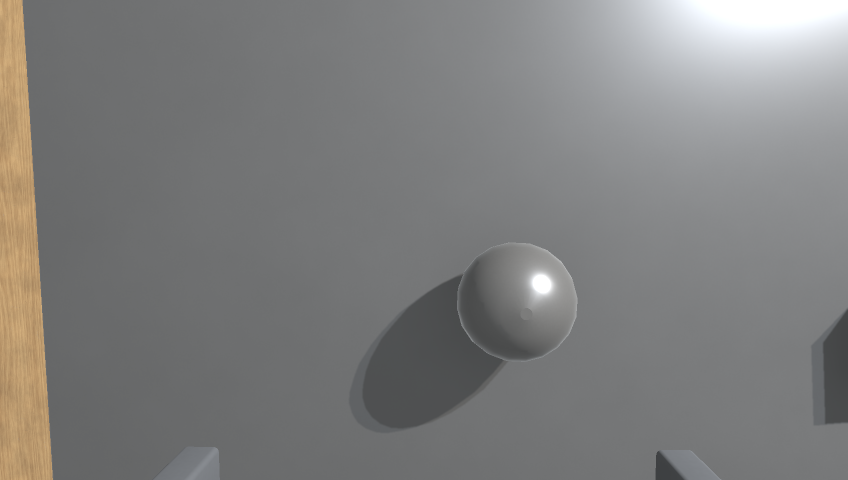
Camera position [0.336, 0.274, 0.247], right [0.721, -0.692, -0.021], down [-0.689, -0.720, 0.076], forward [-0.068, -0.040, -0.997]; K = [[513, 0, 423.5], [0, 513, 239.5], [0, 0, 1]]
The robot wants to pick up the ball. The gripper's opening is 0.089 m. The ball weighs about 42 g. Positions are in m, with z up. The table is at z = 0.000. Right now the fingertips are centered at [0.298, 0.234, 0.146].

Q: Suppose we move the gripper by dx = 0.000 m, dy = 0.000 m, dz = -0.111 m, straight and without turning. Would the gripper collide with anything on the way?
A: Yes.

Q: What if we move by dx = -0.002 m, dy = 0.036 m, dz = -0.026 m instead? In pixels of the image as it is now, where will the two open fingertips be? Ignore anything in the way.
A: [157, 323] and [507, 323]

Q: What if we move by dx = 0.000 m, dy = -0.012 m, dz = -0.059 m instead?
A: [322, 398] and [599, 399]

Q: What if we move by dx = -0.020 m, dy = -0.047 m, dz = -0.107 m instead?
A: [372, 445] and [584, 447]

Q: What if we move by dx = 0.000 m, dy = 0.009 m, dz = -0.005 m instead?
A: [201, 428] and [617, 431]

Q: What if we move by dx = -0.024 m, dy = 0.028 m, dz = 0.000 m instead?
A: [44, 452] and [472, 455]

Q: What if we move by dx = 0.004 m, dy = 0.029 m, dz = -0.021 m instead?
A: [183, 327] and [547, 328]
